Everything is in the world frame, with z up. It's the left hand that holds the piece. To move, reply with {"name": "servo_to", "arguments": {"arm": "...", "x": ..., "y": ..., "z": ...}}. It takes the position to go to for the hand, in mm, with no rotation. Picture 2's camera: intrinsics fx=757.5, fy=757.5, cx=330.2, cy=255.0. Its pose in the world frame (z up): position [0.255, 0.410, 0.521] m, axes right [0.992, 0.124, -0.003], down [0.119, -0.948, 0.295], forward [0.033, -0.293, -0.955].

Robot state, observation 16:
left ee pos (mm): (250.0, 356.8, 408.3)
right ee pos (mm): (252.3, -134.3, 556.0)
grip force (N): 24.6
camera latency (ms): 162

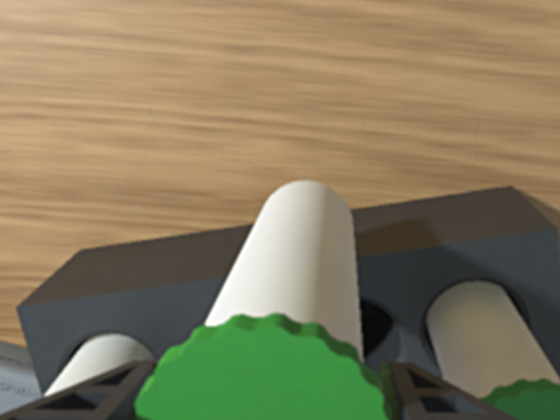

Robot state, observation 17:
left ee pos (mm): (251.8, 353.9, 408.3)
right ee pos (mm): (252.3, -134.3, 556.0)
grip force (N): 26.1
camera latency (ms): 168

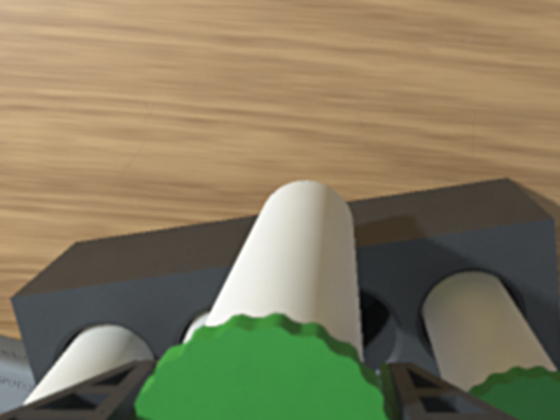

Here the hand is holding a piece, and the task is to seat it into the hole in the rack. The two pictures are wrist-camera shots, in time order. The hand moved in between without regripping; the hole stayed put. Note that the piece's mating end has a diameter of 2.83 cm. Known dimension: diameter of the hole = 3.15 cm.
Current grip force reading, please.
26.1 N
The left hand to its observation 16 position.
{"name": "servo_to", "arguments": {"arm": "left", "x": 250.0, "y": 356.8, "z": 408.3}}
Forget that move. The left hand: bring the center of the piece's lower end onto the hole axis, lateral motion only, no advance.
{"name": "servo_to", "arguments": {"arm": "left", "x": 269.2, "y": 318.6, "z": 408.3}}
